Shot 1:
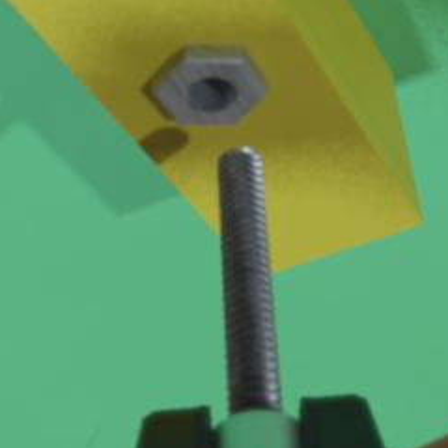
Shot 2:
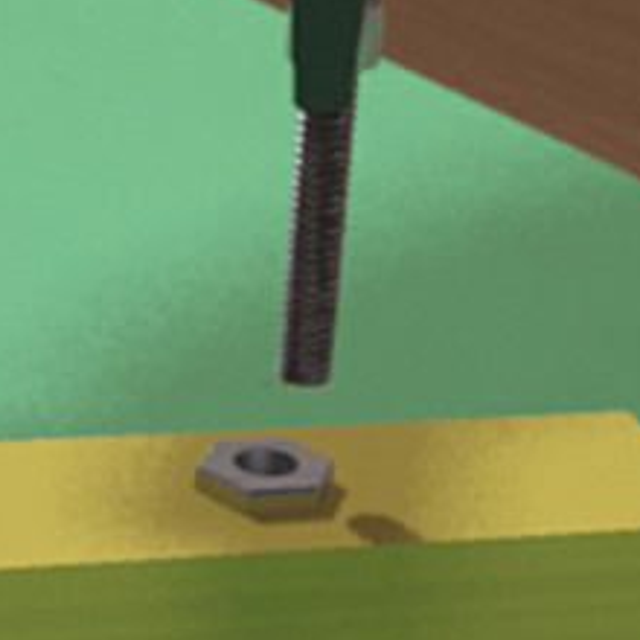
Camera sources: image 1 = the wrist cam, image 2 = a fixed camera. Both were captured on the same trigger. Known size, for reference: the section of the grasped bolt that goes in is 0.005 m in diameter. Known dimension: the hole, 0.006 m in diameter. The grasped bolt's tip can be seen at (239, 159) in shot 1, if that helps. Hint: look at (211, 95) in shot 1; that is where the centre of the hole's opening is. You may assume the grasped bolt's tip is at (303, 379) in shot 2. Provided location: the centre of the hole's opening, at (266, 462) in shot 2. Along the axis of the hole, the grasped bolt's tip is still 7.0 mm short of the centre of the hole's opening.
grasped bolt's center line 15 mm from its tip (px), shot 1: (247, 291)
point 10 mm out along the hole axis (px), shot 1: (214, 172)
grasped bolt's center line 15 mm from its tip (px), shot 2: (318, 213)
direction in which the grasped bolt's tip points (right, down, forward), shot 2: [-0.06, 0.84, 0.54]
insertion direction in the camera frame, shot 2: [-0.07, 0.84, 0.54]
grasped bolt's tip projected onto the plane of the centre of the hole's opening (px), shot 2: (296, 453)
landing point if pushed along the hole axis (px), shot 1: (235, 107)
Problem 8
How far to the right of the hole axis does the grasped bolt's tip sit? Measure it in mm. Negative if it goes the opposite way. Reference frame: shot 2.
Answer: 2.6
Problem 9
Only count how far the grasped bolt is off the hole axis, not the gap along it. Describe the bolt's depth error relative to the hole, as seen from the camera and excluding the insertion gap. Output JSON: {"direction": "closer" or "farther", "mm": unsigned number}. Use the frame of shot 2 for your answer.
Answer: {"direction": "farther", "mm": 2.5}
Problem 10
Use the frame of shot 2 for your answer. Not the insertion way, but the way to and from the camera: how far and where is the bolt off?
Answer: 2.5 mm too far from the camera
